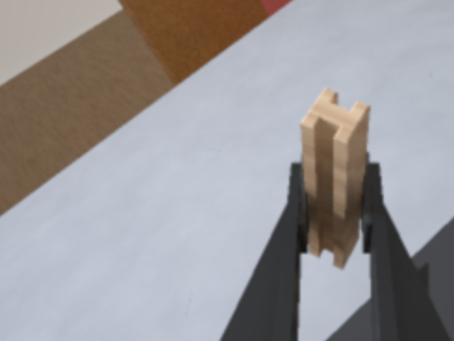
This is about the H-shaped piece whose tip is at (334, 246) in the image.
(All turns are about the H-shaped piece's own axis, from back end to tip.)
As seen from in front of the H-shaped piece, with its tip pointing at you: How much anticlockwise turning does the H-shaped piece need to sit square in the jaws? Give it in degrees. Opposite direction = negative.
-27
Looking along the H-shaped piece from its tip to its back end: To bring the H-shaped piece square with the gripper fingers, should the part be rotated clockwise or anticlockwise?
clockwise
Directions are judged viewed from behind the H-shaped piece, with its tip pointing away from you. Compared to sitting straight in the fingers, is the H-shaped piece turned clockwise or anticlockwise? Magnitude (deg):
clockwise, 27 degrees
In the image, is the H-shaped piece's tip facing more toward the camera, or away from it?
away
